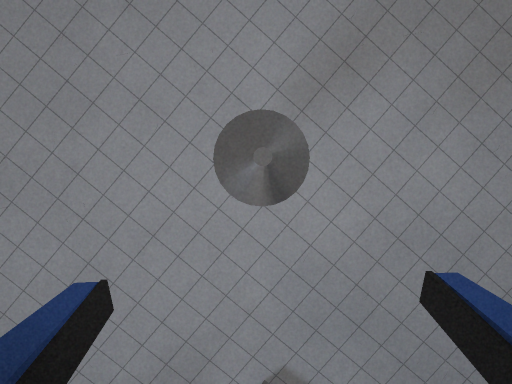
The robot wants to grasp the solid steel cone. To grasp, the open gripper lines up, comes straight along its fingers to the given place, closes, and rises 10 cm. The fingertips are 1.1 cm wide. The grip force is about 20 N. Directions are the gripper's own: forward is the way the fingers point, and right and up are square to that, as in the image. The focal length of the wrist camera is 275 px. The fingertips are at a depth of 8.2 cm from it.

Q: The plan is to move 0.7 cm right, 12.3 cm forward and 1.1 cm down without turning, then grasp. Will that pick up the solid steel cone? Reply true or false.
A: false
